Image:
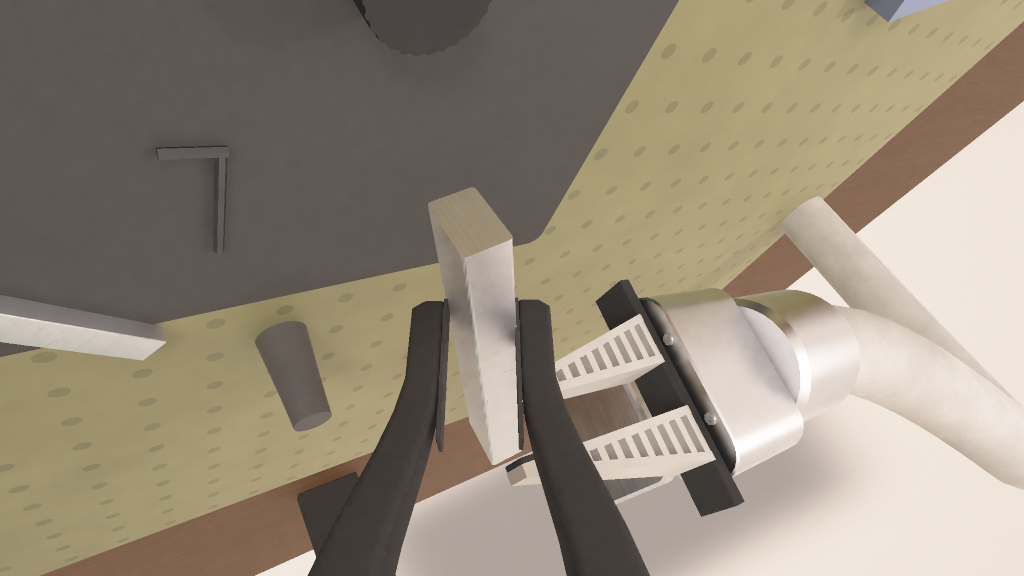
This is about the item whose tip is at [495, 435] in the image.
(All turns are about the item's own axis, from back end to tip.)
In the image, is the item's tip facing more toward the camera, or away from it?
Away
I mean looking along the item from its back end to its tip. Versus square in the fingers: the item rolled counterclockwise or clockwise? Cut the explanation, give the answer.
Counterclockwise
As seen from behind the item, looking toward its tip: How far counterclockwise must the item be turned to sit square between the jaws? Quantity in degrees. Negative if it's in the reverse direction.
-27
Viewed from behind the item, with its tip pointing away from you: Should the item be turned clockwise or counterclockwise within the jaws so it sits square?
Clockwise
